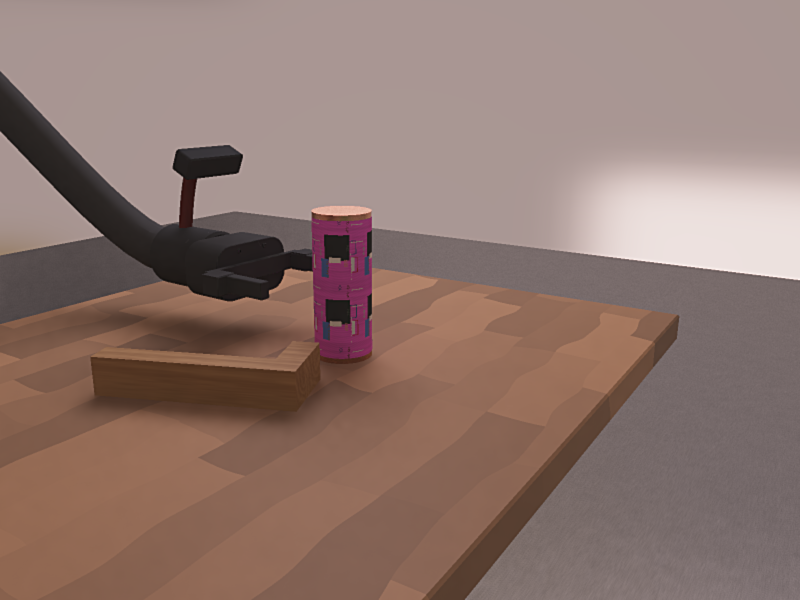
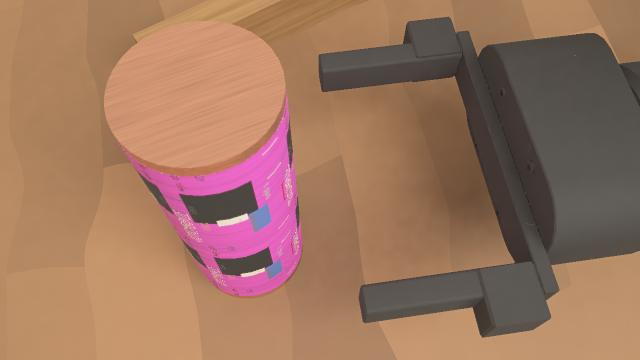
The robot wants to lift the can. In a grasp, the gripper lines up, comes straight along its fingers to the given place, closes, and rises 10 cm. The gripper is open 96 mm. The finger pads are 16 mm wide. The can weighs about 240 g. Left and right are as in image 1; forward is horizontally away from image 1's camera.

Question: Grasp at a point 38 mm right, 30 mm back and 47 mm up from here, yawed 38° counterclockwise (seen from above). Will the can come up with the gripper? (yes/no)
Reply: yes
